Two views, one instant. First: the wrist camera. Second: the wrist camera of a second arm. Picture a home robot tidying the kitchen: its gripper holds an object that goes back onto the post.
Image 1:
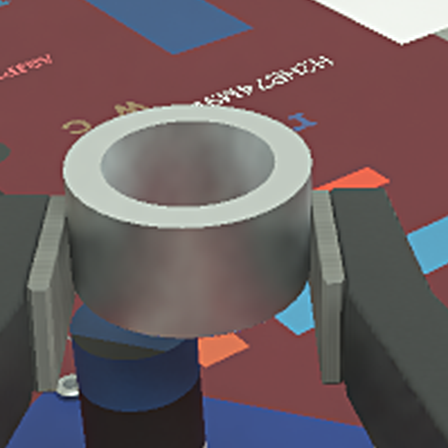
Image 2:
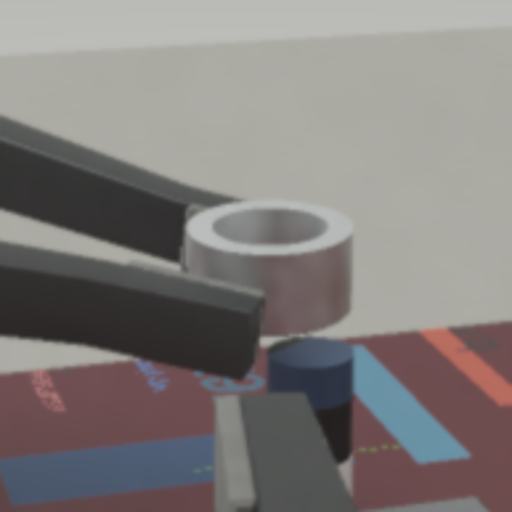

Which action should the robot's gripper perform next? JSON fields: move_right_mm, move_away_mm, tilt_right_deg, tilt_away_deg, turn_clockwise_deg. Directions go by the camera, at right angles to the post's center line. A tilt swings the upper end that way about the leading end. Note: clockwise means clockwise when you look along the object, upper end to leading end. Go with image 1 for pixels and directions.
{"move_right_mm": -7.7, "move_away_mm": 5.7, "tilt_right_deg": -2, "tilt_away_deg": 0, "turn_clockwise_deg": 0}
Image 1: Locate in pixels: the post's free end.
(133, 321)
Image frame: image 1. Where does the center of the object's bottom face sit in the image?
(192, 268)
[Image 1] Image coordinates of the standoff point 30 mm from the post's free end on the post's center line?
(110, 108)
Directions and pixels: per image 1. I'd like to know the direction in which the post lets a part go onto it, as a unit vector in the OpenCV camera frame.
[0.02, 0.87, 0.50]
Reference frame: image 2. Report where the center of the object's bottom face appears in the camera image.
(270, 306)
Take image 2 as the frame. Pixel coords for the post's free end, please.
(310, 351)
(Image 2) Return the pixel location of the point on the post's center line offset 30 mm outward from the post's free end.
(312, 188)
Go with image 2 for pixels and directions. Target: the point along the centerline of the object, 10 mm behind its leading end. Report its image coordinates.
(270, 251)
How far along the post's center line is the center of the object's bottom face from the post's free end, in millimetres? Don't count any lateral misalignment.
11 mm
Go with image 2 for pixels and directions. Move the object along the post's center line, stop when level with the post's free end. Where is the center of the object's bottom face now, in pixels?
(270, 364)
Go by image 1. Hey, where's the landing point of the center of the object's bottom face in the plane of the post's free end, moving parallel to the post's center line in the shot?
(197, 341)
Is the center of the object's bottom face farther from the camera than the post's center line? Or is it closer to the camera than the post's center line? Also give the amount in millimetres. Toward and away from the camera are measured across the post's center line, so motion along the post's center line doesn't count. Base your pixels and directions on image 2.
6 mm closer
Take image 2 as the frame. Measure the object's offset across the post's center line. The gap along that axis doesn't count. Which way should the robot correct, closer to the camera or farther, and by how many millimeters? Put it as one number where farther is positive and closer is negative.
+6 mm
